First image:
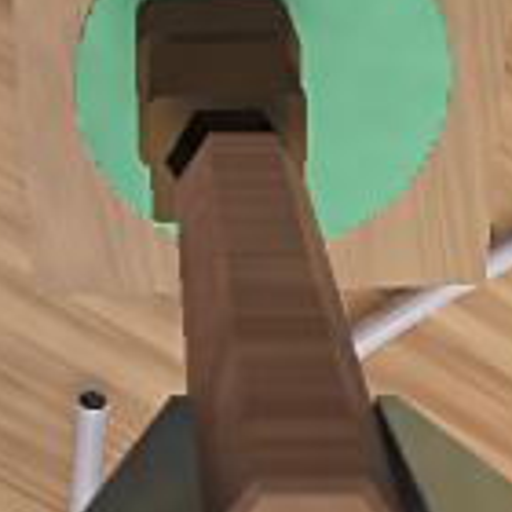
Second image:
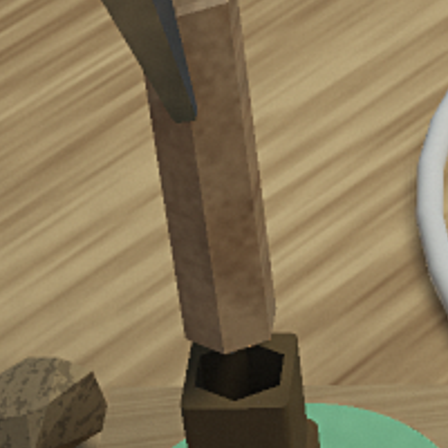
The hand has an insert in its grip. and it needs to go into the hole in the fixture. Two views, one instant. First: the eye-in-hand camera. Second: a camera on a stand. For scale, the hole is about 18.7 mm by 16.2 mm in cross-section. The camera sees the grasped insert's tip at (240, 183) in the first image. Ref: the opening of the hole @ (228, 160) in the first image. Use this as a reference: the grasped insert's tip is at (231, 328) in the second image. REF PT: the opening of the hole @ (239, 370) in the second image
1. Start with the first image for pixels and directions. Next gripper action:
Shift the insert 1.1 mm left. Then slide it straight in.
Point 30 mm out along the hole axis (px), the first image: (245, 263)
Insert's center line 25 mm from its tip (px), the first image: (257, 276)
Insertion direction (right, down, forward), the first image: [0.00, -0.37, 0.93]
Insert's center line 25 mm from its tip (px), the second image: (216, 216)
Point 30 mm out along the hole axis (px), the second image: (221, 238)
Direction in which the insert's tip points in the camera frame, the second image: [0.03, 0.70, 0.72]
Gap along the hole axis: 9.1 mm
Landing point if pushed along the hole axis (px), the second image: (237, 366)
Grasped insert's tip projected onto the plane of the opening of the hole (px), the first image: (235, 156)
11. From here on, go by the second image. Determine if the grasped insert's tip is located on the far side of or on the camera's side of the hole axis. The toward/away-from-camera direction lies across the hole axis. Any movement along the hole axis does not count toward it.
Far side
